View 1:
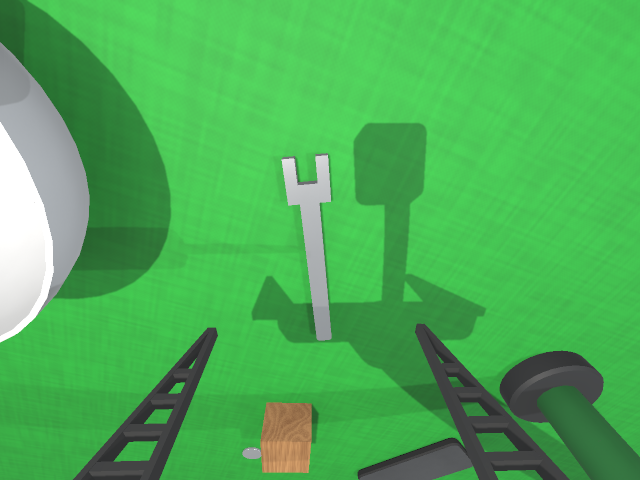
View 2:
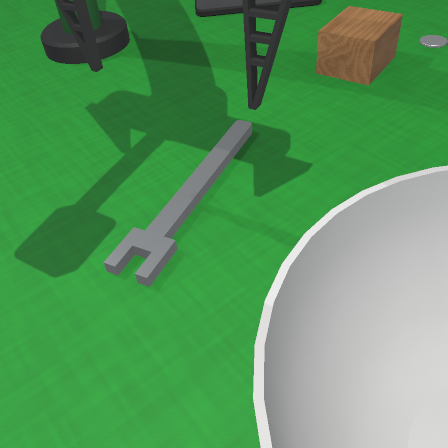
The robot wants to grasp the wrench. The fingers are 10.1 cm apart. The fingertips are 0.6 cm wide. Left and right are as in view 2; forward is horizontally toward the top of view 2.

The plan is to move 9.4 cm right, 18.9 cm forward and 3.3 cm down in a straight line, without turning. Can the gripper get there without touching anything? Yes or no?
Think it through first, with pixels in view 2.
Path of the gripper's tip: (169, 86) to (301, 6)
Height above the table: 8.3 cm to 4.9 cm
Nothing is in the way.
Answer: Yes
